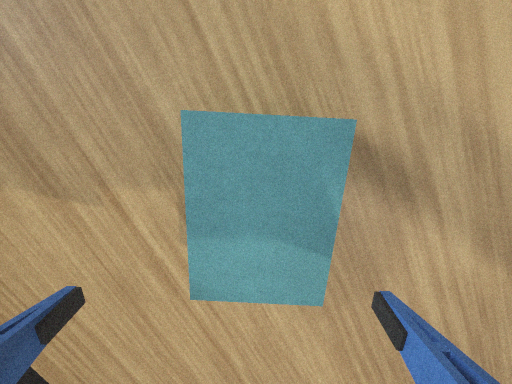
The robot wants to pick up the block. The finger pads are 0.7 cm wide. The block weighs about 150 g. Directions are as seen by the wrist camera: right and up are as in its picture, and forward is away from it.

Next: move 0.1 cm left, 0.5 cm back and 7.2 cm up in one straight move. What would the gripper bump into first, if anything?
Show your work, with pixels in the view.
Path of the gripper's tip: (227, 296) to (221, 83)
Height above the table: 5.2 cm to 3.4 cm
Nothing is in the way.
Answer: Nothing
